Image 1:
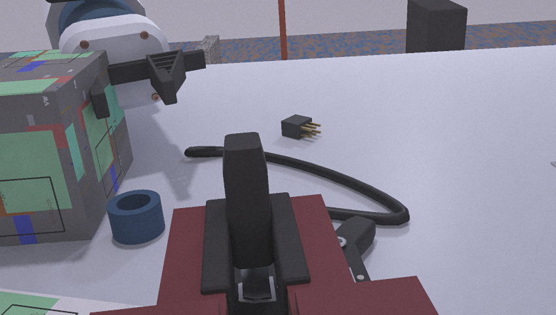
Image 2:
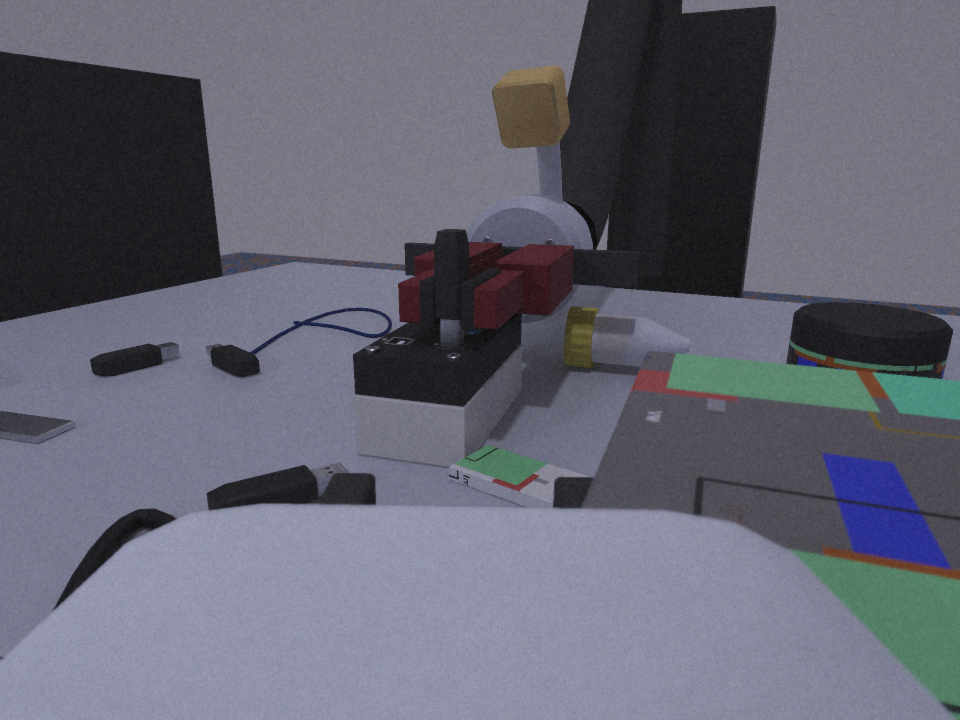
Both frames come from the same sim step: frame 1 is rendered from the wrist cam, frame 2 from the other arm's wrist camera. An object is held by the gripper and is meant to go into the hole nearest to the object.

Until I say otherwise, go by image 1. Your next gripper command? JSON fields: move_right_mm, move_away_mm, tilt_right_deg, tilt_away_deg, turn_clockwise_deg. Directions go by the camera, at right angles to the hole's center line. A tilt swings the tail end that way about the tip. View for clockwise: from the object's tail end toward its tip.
{"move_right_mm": 0.0, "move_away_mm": -0.1, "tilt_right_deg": 0, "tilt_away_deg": 0, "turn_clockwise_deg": 0}
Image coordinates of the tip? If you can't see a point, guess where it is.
(256, 289)
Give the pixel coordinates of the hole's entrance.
(256, 290)
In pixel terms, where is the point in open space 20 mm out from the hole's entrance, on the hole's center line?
(250, 228)
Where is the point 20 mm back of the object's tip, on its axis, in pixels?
(250, 228)
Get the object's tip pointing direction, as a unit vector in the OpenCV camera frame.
[0.06, 0.91, 0.41]
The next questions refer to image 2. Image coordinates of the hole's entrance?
(453, 345)
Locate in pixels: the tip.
(453, 345)
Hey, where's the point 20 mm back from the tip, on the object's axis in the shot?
(452, 295)
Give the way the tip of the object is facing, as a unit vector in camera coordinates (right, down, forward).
[0.00, 0.96, 0.29]
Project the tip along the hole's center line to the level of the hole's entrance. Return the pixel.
(453, 345)
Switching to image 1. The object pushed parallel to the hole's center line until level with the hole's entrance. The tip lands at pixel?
(256, 290)
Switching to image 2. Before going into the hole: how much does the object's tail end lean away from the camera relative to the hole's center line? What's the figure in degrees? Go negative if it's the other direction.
0.1
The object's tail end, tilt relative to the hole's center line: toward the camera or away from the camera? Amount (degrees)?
Away, 0.1°
